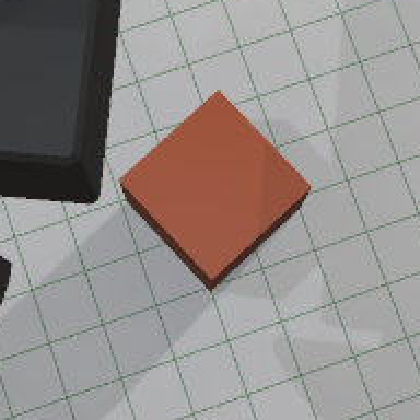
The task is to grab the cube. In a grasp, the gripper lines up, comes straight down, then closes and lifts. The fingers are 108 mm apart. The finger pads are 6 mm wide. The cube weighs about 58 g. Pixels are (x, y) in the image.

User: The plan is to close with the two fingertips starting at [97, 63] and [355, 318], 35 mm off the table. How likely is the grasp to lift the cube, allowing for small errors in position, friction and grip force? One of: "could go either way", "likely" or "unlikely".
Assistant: likely
